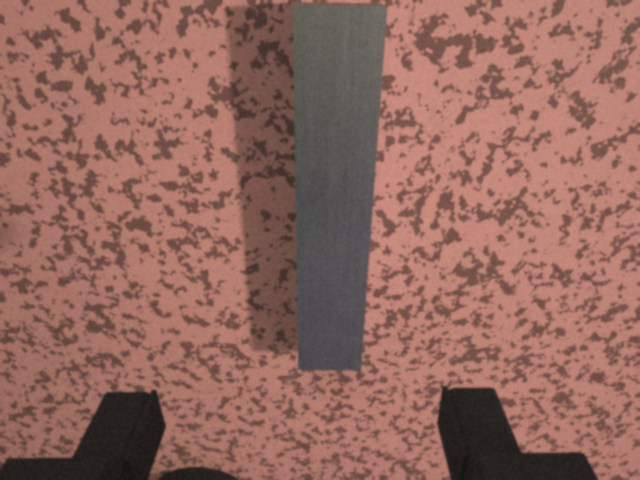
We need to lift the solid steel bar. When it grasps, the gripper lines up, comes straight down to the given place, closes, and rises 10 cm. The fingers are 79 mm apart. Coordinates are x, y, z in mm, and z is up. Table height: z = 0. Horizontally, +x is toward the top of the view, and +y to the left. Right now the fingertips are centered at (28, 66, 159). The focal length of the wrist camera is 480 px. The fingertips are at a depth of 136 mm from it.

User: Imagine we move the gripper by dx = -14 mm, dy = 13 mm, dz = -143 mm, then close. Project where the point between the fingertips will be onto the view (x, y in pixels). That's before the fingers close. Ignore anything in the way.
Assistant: (287, 219)

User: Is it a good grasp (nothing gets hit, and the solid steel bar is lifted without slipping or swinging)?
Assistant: No
